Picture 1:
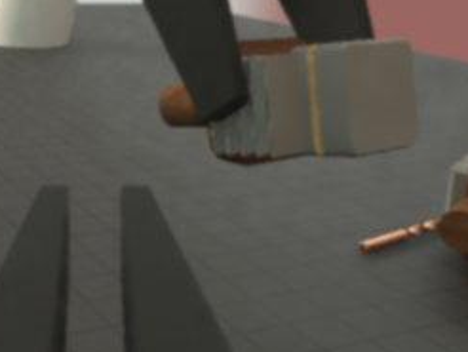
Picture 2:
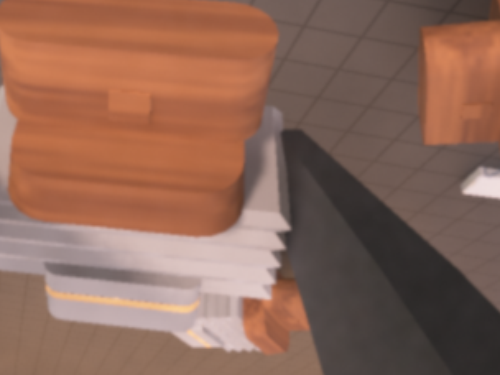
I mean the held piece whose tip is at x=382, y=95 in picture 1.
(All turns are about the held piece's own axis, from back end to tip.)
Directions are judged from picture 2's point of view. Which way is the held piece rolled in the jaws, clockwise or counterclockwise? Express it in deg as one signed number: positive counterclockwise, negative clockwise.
-6

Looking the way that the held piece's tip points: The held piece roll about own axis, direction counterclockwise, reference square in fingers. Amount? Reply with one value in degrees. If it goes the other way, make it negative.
-6
